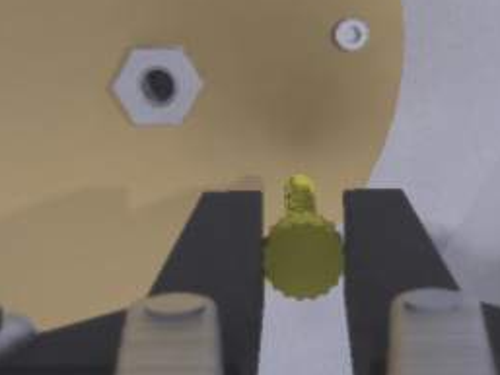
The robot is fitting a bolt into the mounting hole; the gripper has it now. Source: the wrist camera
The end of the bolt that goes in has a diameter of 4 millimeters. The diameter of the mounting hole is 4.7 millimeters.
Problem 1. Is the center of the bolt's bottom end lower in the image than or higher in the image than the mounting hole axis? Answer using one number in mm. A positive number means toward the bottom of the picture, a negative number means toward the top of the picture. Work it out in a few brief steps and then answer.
Tip at [299, 188], mounting hole at [157, 86]
Gap along the axis ≈ 9.5 mm
Pushed straight in, it lands at [299, 173]
Its miss has a component of 86.9 px toward the bottom of the picture
Scale that way ≈ 6.91 px/mm
Offset = 86.9 / 6.91 = 12.6 mm
Answer: 12.6
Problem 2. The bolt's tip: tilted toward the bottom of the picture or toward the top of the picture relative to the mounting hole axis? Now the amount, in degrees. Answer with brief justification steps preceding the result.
Tip at [299, 188]
20 mm back along its center line: [302, 238]
If it were straight, that would be at [299, 225]
The difference has a component of 13.0 px toward the bottom of the picture
At about 8.11 px/mm, that's 13.0 / 8.11 = 1.6 mm
Its tail end leans asin(1.6 / 20) = 5° that way, so its tip points toward the top of the picture
Answer: up, 5°
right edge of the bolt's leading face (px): [313, 187]
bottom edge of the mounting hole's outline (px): [157, 103]
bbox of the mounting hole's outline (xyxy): [140, 70, 173, 103]
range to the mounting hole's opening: 17.6 cm
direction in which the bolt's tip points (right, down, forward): [-0.05, -0.22, 0.97]
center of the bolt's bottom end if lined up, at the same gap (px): [149, 97]
